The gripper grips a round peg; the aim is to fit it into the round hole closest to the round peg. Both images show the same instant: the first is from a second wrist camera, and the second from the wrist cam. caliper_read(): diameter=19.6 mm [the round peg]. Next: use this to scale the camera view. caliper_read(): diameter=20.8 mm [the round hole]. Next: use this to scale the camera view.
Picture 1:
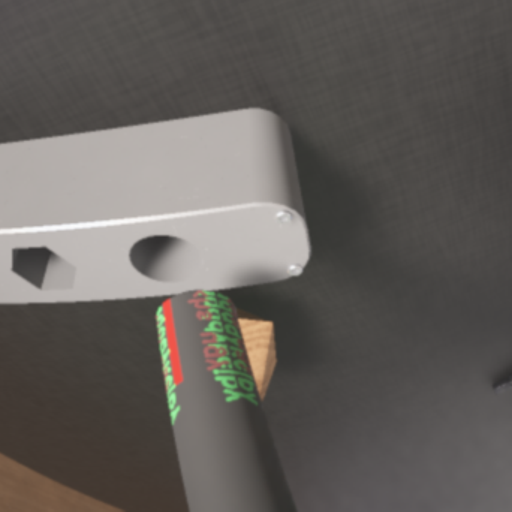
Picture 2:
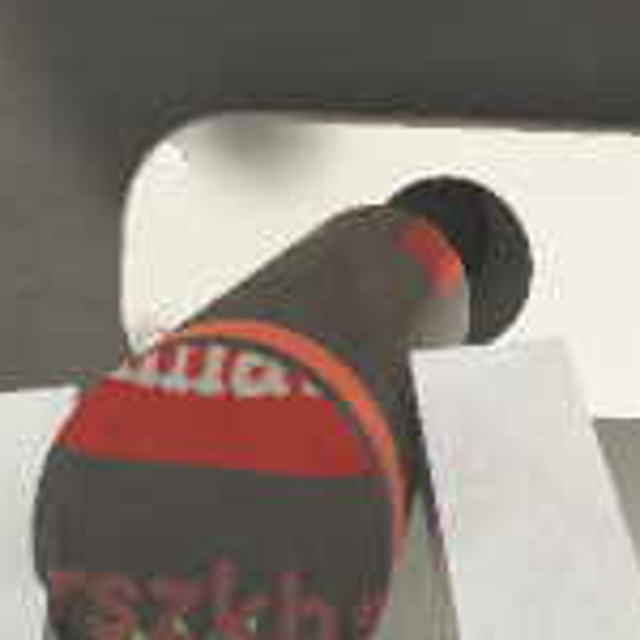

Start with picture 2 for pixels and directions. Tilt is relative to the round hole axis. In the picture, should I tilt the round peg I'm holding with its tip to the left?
Yes
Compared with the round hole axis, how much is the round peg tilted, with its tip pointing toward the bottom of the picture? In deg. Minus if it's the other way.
-1
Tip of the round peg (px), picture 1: (195, 309)
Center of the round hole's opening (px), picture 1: (166, 259)
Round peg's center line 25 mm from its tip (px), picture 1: (213, 395)
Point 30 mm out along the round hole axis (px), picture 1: (160, 352)
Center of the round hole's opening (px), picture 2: (447, 264)
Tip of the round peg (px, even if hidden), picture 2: (380, 296)
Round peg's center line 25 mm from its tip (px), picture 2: (349, 339)
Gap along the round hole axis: 19.1 mm
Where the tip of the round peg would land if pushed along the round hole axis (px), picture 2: (371, 274)
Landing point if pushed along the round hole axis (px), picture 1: (196, 252)
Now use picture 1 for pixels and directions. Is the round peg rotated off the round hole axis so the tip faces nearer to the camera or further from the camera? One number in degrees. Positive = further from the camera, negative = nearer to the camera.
+4
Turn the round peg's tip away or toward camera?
toward
